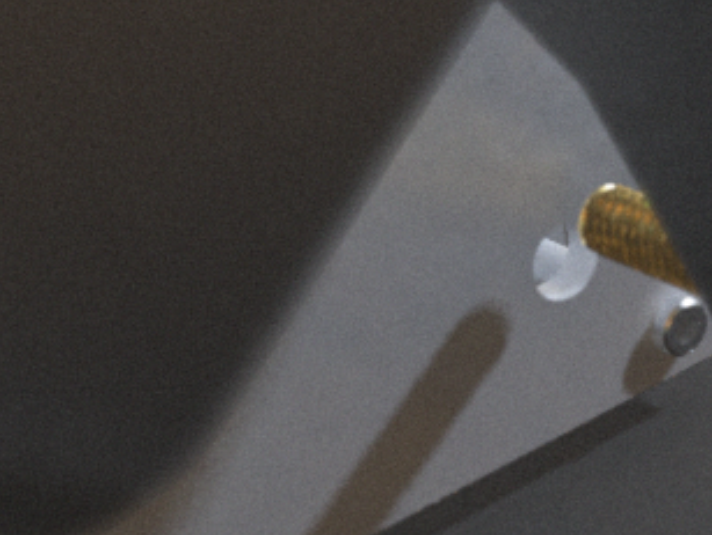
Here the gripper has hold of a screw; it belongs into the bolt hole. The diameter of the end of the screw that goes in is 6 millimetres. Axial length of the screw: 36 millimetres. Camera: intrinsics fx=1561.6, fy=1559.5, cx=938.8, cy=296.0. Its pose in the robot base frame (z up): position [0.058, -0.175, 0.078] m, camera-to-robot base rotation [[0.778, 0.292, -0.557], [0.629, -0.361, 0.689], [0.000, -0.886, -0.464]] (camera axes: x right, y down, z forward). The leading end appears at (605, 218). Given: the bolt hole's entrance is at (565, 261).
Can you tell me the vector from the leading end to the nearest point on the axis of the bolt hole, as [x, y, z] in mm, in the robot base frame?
[0.0, -1.5, -4.5]
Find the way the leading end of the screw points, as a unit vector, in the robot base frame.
[-1.00, 0.00, 0.00]
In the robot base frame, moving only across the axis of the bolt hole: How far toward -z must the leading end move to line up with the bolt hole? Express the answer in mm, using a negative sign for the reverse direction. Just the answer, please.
5
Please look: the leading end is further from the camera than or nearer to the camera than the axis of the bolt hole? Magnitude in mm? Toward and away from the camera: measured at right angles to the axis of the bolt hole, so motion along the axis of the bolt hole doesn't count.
2 mm nearer
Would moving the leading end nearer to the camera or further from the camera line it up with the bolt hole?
Further
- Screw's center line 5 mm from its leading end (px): (647, 235)
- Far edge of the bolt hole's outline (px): (593, 272)
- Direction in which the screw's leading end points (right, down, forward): [-0.78, -0.29, 0.56]
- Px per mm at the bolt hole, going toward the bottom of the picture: 12.1
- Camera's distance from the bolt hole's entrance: 13.2 cm
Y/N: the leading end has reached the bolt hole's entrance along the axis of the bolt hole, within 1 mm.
No
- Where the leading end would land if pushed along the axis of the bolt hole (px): (573, 205)
